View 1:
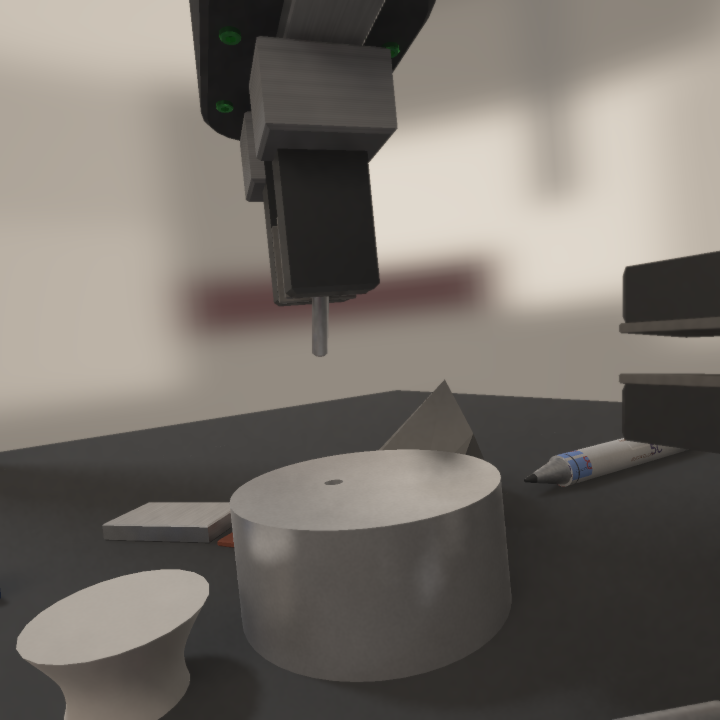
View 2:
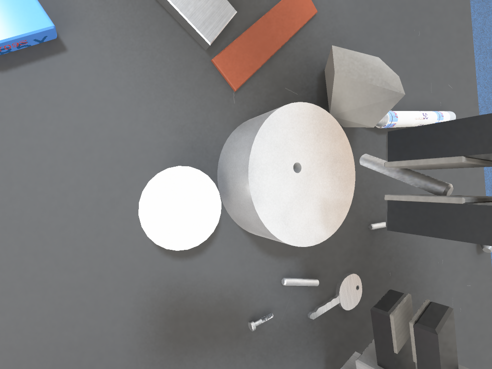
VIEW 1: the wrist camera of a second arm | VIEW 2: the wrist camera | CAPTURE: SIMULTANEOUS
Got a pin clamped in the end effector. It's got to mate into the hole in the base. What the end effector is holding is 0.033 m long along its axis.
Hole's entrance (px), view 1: (333, 482)
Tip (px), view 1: (319, 354)
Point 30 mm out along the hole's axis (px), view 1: (323, 383)
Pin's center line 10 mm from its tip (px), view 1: (320, 323)
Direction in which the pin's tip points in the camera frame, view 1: [-0.04, 0.92, 0.40]
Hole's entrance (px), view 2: (297, 167)
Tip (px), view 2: (362, 158)
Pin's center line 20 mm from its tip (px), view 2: (409, 176)
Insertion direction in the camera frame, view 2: [-0.52, 0.00, 0.86]
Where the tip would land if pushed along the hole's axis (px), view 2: (297, 165)
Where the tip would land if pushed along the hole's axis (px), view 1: (332, 481)
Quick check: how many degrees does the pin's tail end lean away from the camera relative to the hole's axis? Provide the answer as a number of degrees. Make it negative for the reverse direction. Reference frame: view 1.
-22
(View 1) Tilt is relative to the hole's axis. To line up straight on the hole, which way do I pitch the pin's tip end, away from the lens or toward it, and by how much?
Toward the lens, 22°
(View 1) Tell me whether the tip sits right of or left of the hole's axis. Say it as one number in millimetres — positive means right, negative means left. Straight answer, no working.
-0.3
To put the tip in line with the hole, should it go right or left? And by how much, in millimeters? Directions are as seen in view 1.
0.3 mm right
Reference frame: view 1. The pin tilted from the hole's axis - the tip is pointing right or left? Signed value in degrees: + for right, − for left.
-6
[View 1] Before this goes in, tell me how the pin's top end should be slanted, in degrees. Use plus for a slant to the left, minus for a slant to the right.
+6°
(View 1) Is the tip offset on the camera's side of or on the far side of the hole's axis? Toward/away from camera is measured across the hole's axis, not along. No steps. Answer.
Far side
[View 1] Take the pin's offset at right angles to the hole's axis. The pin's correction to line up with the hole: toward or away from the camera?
Toward
